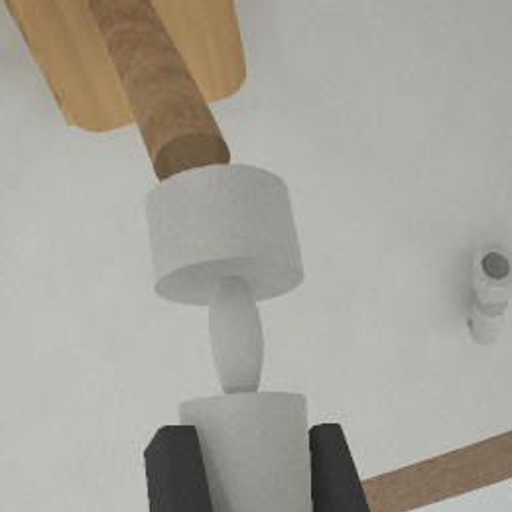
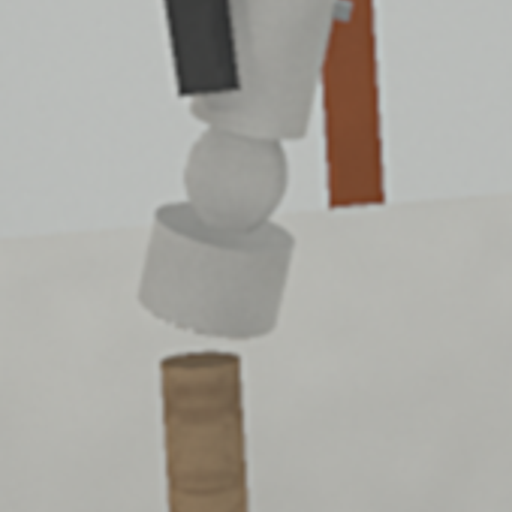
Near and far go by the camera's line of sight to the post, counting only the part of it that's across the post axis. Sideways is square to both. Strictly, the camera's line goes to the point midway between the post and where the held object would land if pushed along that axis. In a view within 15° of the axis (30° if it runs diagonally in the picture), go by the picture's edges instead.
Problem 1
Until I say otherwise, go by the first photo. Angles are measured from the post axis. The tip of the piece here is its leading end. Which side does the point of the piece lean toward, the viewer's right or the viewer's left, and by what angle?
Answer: The viewer's right, 10°
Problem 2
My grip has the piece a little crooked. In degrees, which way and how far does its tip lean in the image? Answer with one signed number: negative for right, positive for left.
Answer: -10°
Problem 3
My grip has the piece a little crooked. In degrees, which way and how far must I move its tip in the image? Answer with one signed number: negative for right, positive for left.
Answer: 10°
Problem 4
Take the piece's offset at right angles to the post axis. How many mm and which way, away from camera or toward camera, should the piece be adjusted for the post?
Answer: 1.6 mm toward the camera.
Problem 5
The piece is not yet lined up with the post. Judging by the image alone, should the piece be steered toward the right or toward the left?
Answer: Toward the left
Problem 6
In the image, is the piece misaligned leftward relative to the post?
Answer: No
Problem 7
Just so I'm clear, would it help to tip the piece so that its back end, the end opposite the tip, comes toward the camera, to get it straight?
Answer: Yes
